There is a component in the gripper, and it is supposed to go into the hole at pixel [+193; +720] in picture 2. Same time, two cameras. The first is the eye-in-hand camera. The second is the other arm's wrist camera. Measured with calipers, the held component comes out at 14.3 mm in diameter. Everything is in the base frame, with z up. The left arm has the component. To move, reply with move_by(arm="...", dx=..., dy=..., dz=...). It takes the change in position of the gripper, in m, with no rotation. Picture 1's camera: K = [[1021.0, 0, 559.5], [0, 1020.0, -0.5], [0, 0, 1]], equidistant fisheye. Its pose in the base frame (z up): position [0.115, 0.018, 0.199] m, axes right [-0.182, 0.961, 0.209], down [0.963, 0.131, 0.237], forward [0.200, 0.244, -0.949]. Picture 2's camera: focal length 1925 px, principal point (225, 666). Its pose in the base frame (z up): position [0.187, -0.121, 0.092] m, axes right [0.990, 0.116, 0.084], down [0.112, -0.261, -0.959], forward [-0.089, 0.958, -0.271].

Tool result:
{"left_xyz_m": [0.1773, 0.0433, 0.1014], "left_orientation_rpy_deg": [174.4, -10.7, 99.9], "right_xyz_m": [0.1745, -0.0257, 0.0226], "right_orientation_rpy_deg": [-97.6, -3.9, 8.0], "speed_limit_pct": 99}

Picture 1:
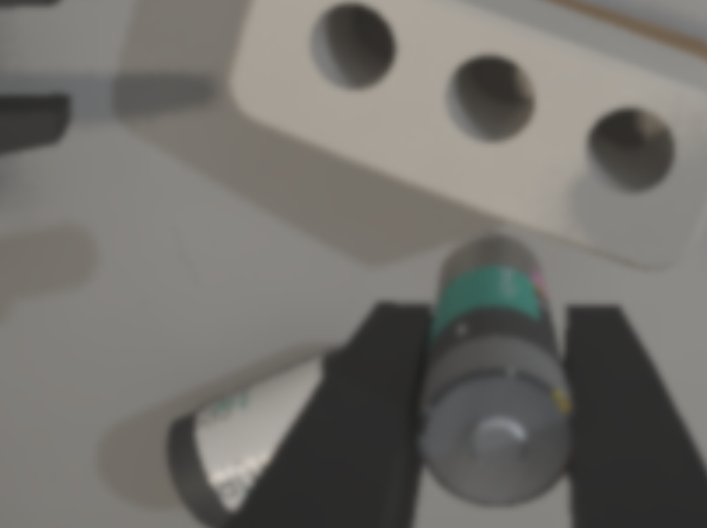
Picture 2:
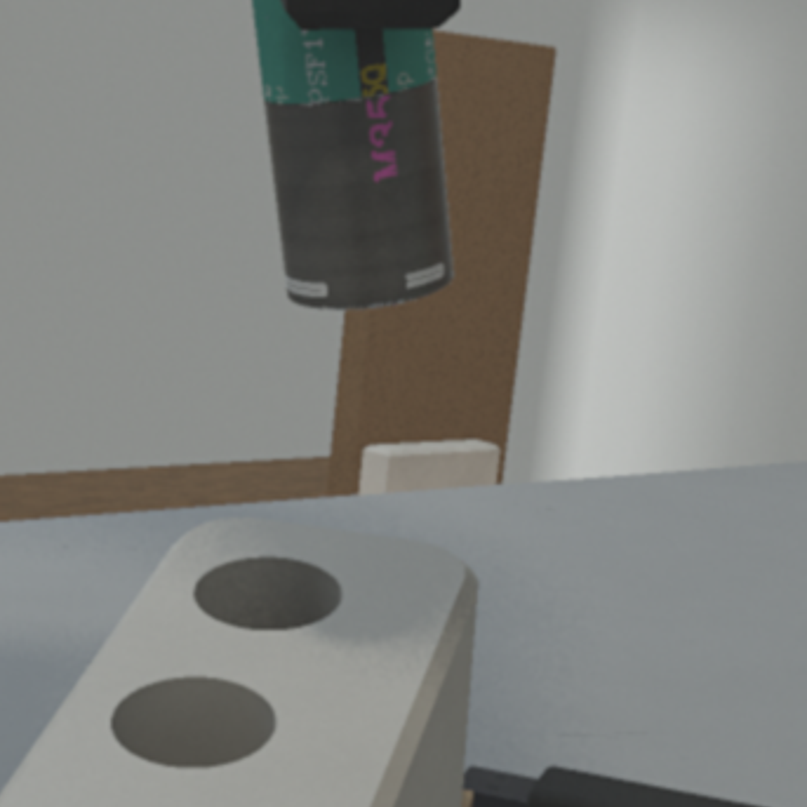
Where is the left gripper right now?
[0.1773, 0.0433, 0.1014]
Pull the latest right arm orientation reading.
[-97.6, -3.9, 8.0]
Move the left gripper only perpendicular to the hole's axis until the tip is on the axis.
move_by(arm="left", dx=-0.0145, dy=-0.0075, dz=-0.0030)
